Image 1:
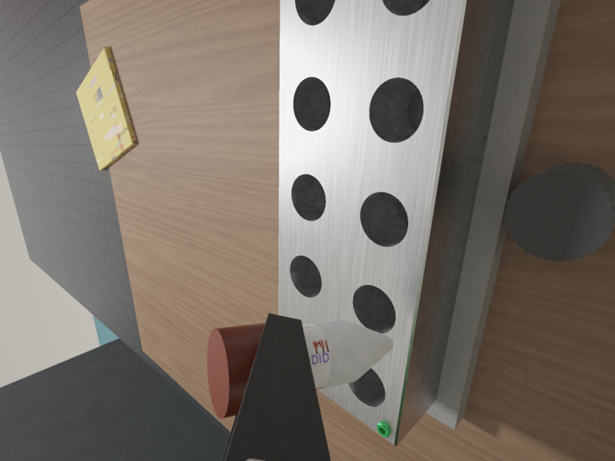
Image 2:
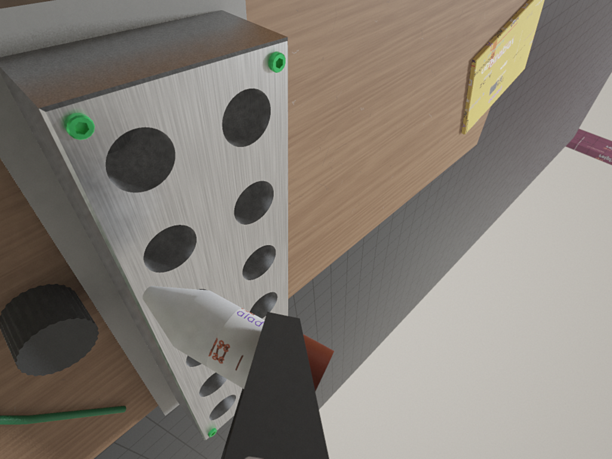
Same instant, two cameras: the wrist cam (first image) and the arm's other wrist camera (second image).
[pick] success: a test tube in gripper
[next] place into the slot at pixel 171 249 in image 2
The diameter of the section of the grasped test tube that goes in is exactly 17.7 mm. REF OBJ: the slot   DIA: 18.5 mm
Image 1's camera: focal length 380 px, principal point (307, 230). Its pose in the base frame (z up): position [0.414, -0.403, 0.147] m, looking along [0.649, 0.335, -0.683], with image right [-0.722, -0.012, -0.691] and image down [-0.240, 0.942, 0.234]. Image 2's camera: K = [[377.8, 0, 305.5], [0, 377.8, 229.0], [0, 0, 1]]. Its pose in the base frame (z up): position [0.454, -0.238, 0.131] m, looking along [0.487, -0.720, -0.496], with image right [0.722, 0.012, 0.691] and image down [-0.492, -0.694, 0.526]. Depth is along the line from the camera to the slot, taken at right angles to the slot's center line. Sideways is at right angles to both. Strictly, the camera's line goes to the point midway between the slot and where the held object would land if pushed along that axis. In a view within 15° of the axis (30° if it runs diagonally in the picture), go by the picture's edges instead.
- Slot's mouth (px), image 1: (373, 309)
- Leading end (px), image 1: (388, 343)
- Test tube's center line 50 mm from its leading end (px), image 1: (234, 369)
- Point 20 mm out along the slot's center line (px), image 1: (337, 332)
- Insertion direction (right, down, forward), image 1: [0.69, -0.23, 0.68]
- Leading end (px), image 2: (148, 292)
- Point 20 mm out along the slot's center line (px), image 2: (206, 286)
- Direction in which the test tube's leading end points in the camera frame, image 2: [-0.88, -0.43, 0.19]
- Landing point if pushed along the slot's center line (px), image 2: (129, 269)
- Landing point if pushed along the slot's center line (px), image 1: (407, 328)
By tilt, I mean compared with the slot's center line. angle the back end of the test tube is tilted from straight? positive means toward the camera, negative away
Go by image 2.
-13°
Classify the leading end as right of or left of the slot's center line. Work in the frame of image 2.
Left
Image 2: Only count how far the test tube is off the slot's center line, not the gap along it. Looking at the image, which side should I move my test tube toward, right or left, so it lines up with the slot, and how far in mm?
Right, 13.3 mm
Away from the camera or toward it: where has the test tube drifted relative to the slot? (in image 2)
Toward it
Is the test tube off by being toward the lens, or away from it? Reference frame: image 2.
Toward the lens, 4.0 mm.
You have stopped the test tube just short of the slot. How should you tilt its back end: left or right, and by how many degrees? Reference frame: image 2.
Left, 18°
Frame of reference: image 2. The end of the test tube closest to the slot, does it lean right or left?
It leans left.
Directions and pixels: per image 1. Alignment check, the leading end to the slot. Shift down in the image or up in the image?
Up
